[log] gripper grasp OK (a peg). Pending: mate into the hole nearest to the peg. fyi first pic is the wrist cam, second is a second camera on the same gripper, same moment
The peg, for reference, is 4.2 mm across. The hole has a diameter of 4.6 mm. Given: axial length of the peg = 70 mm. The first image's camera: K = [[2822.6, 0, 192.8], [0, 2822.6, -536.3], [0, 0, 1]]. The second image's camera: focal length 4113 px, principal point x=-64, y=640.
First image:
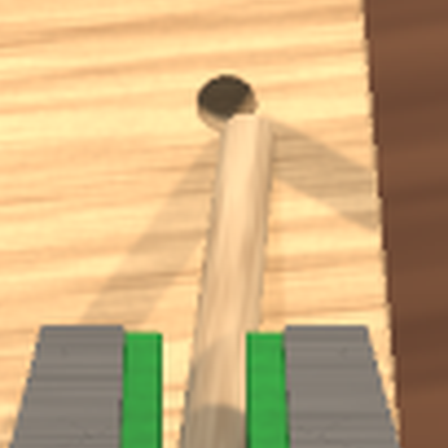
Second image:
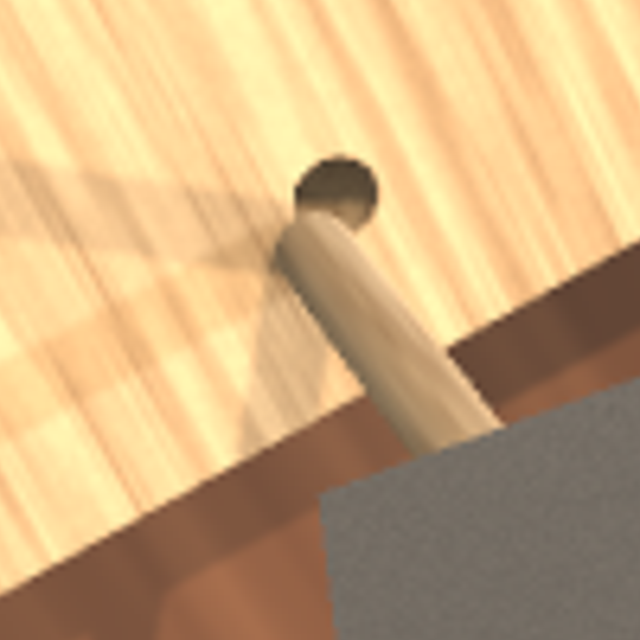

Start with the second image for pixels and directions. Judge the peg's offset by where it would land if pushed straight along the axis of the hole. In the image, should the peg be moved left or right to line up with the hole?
Right

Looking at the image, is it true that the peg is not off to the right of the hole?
Yes

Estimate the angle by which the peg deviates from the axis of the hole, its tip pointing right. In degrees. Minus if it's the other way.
1

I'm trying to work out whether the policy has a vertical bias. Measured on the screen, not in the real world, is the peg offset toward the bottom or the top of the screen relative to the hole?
Bottom

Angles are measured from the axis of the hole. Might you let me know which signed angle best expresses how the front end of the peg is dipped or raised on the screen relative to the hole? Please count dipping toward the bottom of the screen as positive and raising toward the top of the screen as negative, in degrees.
+3°
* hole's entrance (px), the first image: x=226, y=105
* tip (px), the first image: x=247, y=139
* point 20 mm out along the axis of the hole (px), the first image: x=229, y=207
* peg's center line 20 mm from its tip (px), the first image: x=236, y=245
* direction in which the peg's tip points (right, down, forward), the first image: [0.06, -0.13, 0.99]
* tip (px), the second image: x=313, y=250
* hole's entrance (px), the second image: x=335, y=199
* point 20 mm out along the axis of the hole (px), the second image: x=437, y=335
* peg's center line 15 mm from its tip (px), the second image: x=380, y=339
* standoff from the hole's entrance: 0.13 cm
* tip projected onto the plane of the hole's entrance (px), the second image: x=308, y=242
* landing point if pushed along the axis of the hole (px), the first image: x=247, y=133

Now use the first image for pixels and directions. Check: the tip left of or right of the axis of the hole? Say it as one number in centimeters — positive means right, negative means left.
0.15

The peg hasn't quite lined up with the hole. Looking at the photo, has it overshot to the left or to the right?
It has overshot to the right.
